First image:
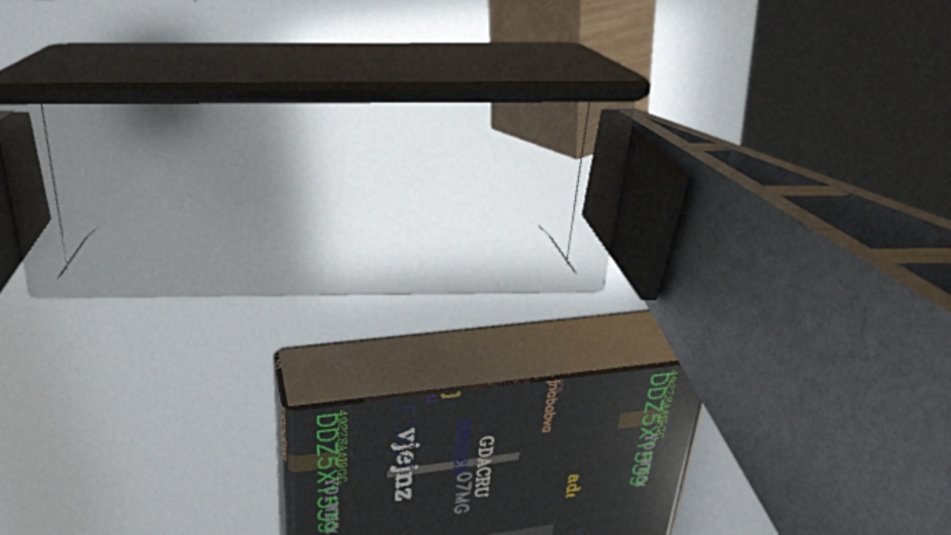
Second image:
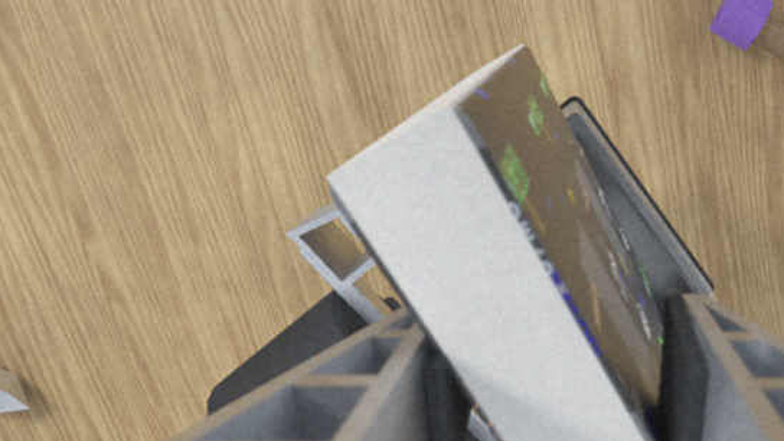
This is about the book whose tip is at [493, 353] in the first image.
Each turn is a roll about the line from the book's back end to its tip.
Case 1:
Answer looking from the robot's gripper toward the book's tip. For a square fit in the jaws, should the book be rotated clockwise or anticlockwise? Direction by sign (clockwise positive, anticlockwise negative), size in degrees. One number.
29
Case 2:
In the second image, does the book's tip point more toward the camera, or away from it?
away
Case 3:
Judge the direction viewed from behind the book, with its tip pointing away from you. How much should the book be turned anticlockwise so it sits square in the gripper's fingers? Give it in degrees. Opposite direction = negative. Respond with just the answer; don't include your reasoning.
-29
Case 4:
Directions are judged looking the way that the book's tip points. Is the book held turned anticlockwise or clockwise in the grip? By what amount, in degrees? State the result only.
anticlockwise, 29 degrees
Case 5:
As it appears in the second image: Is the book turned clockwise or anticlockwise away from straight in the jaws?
anticlockwise
